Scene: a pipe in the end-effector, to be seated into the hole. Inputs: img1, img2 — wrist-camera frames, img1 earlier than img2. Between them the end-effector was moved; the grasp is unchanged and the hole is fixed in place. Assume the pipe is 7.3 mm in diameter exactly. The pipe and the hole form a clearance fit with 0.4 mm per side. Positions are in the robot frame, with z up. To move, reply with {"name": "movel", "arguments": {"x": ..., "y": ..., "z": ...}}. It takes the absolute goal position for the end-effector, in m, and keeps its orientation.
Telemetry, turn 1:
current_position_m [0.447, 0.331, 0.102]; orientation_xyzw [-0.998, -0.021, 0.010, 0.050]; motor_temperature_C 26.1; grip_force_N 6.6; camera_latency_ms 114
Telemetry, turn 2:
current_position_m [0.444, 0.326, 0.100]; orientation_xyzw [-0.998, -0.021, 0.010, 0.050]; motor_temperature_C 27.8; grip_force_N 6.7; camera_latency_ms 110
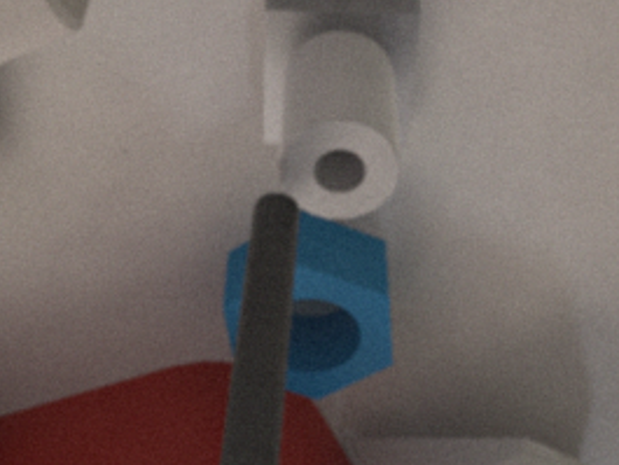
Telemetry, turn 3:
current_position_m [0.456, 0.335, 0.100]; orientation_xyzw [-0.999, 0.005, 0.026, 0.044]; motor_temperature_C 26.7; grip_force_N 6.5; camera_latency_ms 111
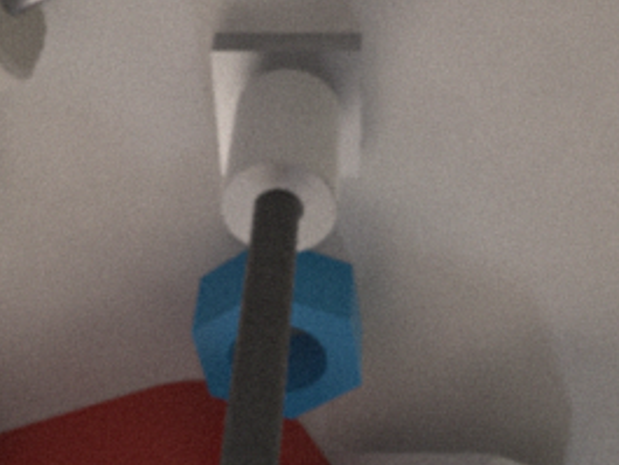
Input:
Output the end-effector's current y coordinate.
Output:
0.335
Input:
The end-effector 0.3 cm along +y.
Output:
{"name": "movel", "arguments": {"x": 0.456, "y": 0.338, "z": 0.100}}
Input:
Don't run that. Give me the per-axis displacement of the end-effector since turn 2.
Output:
[0.012, 0.009, 0.000]
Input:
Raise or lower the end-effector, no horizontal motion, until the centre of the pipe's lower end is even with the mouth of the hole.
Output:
{"name": "movel", "arguments": {"x": 0.456, "y": 0.335, "z": 0.096}}
